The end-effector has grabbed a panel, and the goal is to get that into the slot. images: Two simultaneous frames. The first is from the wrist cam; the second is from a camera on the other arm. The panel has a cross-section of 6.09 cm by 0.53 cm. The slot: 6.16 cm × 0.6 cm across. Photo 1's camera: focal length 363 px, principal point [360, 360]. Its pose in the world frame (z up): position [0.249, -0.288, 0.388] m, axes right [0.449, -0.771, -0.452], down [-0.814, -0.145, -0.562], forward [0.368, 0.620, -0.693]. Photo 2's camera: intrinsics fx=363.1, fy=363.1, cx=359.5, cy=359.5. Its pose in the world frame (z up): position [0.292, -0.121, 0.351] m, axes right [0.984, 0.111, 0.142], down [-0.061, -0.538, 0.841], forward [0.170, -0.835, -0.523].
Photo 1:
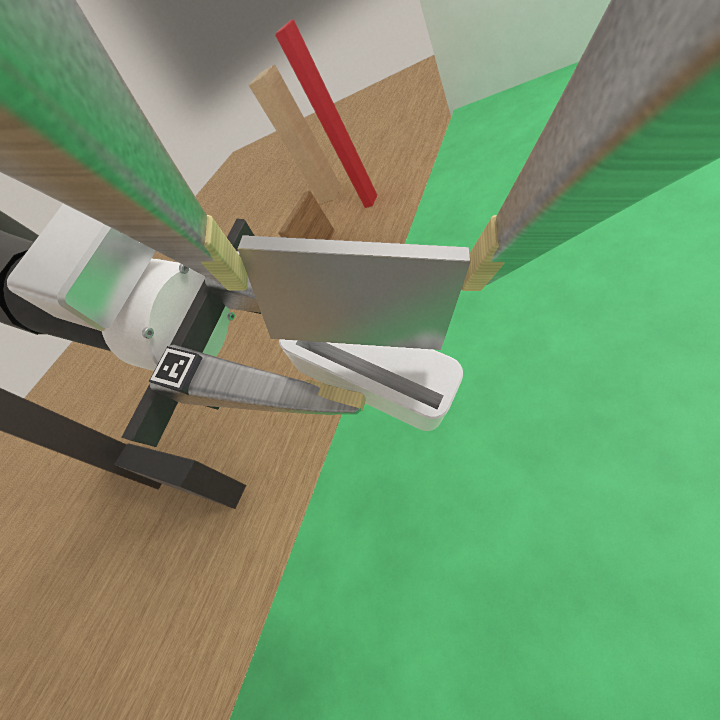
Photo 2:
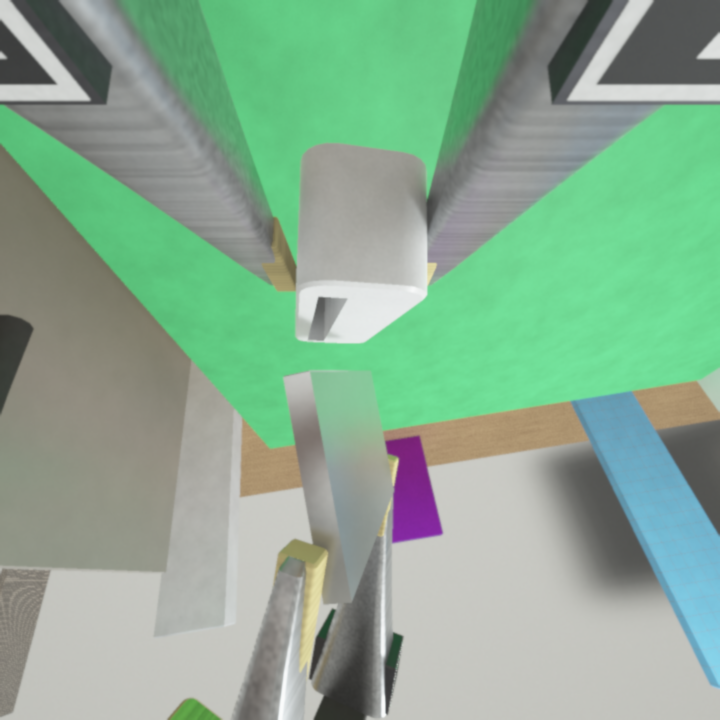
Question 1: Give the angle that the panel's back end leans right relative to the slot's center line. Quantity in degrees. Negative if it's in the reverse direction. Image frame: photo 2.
12

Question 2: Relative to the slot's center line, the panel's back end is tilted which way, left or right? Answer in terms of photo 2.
Right

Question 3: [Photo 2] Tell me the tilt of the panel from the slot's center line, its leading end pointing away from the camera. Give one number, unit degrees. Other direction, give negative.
0

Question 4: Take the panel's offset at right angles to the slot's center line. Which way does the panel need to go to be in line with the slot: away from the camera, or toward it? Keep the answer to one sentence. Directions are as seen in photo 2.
It needs to go away from the camera.

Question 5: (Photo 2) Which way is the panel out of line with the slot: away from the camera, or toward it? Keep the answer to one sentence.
It is out of line toward the camera.

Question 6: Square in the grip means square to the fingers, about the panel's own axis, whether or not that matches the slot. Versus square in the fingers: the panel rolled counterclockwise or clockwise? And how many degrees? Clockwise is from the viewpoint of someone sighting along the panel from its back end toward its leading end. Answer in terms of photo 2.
Clockwise, 4°

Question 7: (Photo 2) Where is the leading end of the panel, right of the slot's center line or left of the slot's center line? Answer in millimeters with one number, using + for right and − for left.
5

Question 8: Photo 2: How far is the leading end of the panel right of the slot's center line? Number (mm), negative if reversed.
5

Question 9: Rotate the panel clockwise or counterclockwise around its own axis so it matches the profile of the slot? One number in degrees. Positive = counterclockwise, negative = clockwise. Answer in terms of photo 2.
-23
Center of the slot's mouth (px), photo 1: [366, 368]
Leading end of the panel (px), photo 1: [355, 338]
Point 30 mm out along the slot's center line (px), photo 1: [359, 336]
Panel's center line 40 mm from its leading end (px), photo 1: [353, 252]
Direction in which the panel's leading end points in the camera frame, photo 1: [0.00, 0.53, 0.85]
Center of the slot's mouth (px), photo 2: [321, 325]
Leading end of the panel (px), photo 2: [340, 372]
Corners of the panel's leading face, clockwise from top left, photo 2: [282, 375], [309, 370], [370, 370], [356, 373]
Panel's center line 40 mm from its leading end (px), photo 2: [368, 524]
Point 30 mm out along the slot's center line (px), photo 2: [318, 432]
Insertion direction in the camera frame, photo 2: [0.02, -1.00, 0.09]
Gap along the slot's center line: 13 mm
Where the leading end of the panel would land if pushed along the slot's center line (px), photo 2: [341, 322]
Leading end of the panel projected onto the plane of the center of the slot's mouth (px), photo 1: [358, 352]

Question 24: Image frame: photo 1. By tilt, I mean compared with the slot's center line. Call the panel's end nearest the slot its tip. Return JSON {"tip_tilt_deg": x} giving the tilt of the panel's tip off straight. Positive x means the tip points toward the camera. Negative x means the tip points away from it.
{"tip_tilt_deg": 10}

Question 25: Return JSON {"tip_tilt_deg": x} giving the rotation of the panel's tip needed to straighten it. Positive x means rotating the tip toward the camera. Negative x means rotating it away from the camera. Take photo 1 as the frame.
{"tip_tilt_deg": -10}
